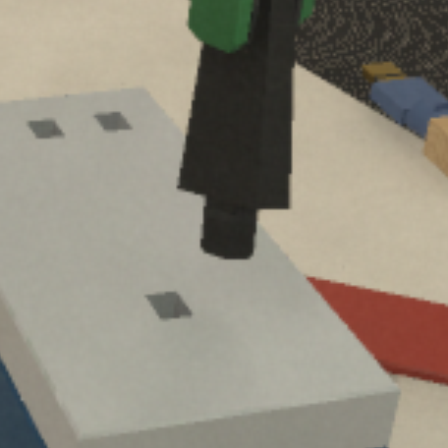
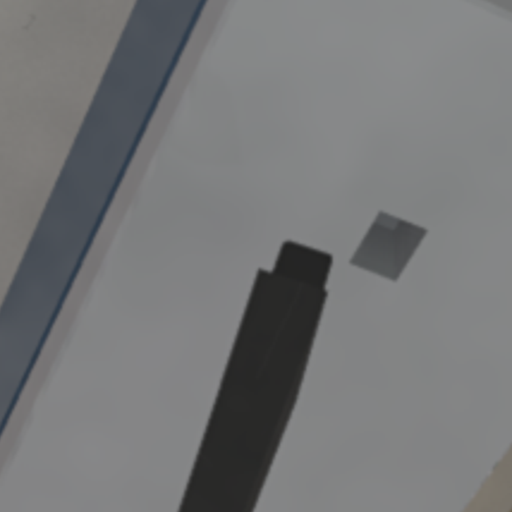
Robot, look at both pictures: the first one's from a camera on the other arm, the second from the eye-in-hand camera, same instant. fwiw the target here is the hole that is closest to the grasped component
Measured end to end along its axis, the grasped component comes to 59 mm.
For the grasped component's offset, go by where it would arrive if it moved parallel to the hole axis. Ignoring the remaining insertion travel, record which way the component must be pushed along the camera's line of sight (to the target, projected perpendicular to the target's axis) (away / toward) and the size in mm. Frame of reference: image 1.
Toward, 5 mm
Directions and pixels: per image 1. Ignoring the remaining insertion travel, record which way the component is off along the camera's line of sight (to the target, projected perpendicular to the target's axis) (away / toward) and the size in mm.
Away, 5 mm
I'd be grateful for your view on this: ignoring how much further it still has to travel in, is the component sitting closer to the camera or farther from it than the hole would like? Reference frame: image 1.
farther
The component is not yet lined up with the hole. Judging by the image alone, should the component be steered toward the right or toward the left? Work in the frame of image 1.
Toward the left
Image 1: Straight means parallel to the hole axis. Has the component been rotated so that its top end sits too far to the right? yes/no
no
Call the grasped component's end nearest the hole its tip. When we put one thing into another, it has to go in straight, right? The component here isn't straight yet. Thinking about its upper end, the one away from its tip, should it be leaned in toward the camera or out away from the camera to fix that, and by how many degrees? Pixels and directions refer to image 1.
In toward the camera, 21 degrees.
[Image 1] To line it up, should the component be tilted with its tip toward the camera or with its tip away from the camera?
Tilt it 21° with its tip away from the camera.
